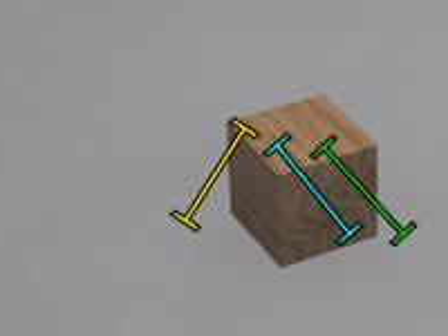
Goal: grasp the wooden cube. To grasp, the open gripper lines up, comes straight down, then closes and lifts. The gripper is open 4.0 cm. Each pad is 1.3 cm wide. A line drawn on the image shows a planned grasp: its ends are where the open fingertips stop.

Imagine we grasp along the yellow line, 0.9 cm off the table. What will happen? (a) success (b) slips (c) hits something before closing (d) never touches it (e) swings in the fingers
b
